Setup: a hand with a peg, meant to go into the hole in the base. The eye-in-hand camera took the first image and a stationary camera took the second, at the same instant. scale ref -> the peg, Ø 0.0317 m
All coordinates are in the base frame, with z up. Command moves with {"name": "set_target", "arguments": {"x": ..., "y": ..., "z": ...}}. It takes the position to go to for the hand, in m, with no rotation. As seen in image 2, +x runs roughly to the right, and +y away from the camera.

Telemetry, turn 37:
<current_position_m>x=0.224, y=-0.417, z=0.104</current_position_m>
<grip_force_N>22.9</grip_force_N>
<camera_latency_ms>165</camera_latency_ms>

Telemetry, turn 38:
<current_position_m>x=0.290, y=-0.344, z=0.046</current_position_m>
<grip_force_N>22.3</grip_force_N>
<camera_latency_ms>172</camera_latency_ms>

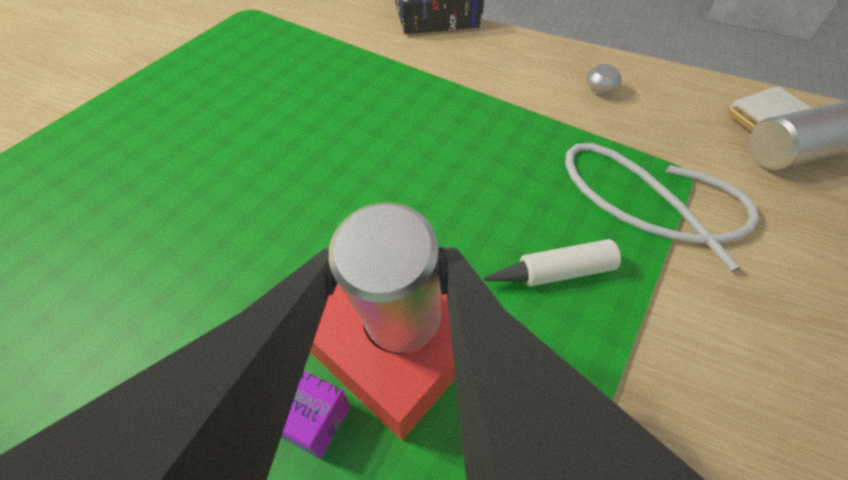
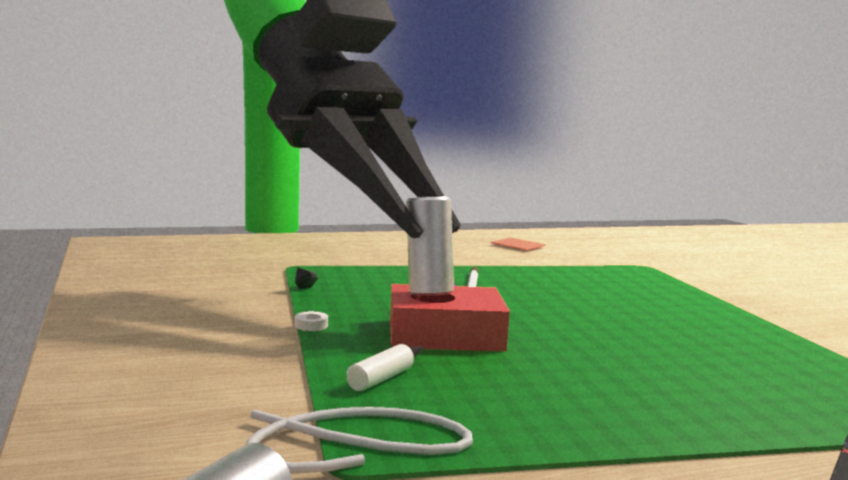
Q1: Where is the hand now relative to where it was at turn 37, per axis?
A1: x=0.066, y=0.073, z=-0.058
